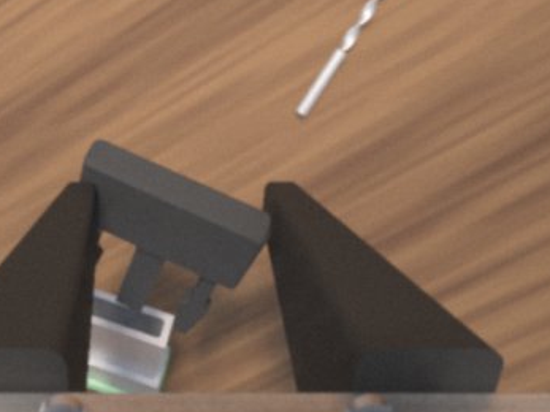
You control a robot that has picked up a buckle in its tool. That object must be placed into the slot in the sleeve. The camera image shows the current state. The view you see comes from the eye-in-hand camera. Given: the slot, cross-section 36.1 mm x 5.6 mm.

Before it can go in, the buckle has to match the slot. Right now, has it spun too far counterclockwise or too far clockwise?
clockwise
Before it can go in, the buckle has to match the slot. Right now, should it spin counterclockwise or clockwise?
counterclockwise
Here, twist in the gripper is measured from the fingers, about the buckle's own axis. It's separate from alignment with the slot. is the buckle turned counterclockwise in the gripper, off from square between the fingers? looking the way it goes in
no
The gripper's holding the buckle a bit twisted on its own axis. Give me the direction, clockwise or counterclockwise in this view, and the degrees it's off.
Clockwise, 22°
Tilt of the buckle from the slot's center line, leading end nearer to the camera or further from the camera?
Nearer
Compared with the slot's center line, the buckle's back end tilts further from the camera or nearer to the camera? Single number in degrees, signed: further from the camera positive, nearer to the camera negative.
+5
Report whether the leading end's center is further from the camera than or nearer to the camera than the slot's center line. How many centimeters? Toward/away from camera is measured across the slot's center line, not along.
Nearer, 0.43 cm
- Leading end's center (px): (130, 300)
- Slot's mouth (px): (101, 308)
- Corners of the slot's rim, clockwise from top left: (45, 279), (165, 320), (160, 339), (38, 296)
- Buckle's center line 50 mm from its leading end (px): (178, 189)
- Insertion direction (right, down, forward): [-0.09, 0.62, 0.78]
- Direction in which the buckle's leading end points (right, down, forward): [-0.20, 0.66, 0.73]
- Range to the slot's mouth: 19.2 cm
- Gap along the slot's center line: 2.04 cm
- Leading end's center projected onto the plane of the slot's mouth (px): (125, 327)
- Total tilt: 7°
